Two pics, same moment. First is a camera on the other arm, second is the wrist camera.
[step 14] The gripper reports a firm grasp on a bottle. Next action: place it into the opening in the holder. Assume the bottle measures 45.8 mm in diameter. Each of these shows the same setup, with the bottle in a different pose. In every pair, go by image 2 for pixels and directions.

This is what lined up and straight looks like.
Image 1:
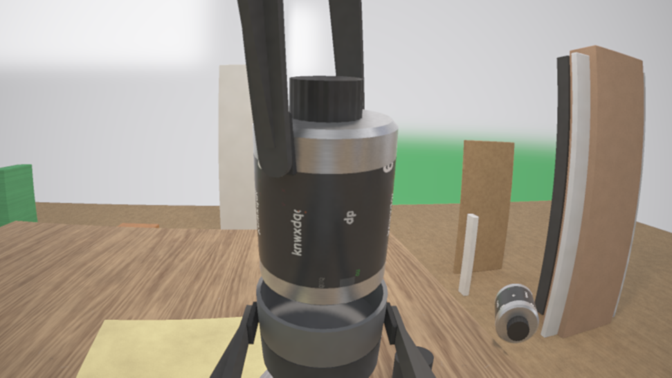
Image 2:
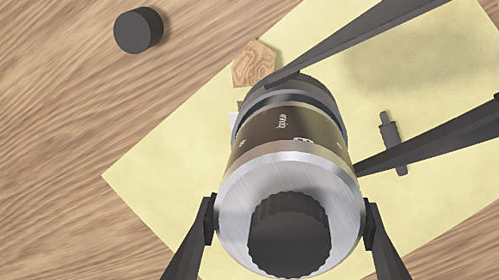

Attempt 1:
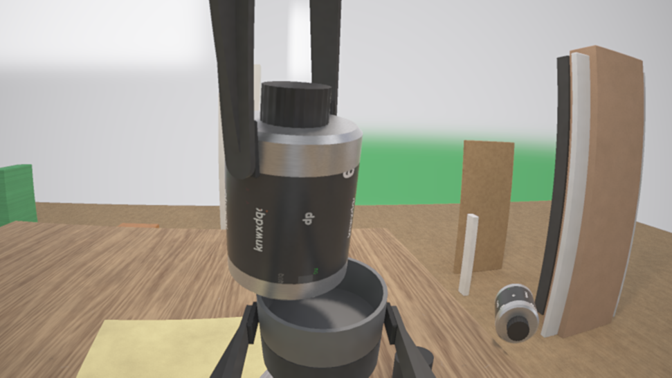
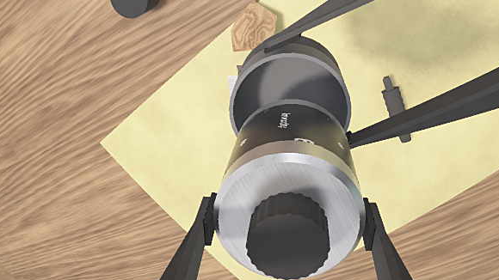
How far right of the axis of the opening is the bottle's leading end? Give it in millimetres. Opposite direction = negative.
0.7
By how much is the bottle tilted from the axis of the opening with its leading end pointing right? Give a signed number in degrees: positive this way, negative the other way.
1
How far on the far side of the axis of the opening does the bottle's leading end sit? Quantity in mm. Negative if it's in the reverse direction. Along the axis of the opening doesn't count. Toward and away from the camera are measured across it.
14.8
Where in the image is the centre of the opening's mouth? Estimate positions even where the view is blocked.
x=290, y=112
